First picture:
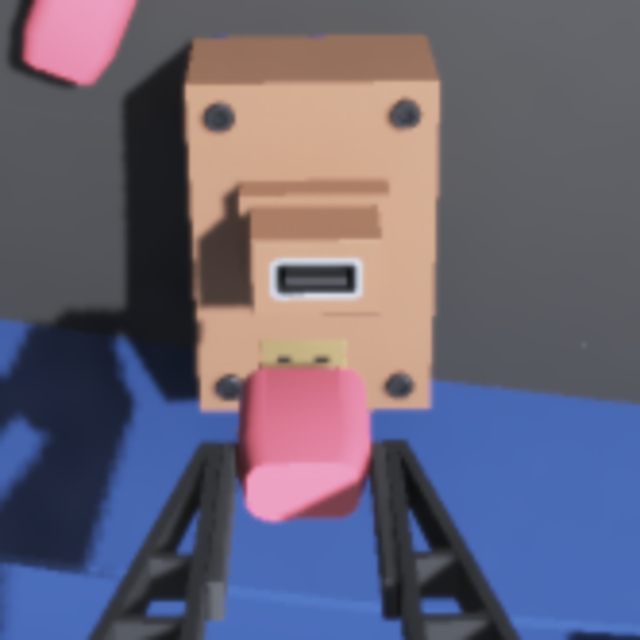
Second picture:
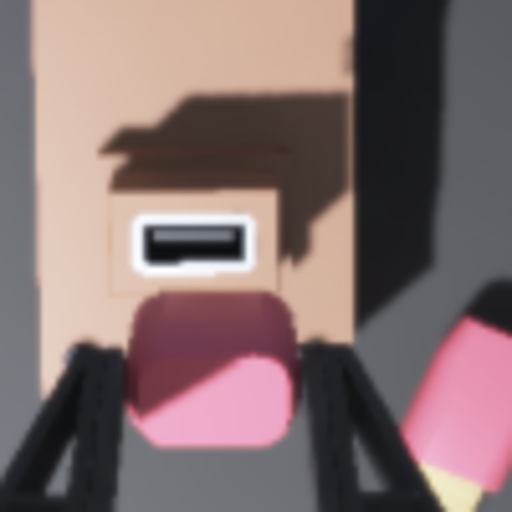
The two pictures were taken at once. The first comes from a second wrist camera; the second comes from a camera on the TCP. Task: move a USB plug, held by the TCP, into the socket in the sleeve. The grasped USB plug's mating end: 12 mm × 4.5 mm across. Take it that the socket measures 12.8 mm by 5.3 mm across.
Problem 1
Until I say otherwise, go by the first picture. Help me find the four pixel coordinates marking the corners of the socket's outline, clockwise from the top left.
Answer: (275, 264), (356, 263), (356, 293), (276, 294)
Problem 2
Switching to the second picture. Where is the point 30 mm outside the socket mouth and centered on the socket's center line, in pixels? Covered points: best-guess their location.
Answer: (191, 307)
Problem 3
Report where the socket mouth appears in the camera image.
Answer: (193, 243)
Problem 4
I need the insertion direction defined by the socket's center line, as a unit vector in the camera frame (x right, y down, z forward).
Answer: [0.08, -0.07, 0.99]
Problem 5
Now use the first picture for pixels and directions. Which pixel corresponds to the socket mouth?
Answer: (316, 279)
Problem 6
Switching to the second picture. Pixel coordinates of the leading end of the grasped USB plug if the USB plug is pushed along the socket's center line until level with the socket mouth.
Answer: (212, 255)
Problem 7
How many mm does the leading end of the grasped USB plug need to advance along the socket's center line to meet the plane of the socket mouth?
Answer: 25.1 mm
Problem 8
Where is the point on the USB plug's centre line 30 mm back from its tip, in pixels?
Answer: (213, 391)
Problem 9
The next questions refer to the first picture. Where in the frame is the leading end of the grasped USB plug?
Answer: (302, 352)
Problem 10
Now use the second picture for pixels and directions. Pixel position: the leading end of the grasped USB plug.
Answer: (213, 308)
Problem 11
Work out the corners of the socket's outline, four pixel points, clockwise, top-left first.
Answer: (140, 223), (246, 221), (246, 264), (141, 265)
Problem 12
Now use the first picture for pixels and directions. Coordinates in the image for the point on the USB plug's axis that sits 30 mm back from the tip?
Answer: (303, 475)
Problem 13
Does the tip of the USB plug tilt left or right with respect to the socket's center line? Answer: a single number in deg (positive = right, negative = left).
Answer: 0.0
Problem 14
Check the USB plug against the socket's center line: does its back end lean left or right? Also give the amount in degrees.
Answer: 0.0 degrees
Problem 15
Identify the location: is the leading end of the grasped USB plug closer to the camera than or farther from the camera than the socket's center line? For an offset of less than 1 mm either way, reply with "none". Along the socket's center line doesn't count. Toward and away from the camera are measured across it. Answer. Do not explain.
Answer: closer
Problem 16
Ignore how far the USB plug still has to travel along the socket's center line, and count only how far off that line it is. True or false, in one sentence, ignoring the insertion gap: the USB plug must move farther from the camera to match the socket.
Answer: True, it must move farther from the camera.
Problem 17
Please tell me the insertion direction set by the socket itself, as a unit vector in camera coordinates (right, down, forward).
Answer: [0.07, -0.38, 0.92]
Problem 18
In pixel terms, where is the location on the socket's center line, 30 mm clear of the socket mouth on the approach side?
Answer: (319, 379)
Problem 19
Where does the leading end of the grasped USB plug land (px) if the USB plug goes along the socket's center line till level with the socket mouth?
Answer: (301, 270)
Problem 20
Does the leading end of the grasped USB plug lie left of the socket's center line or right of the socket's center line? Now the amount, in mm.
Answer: left, 2.3 mm
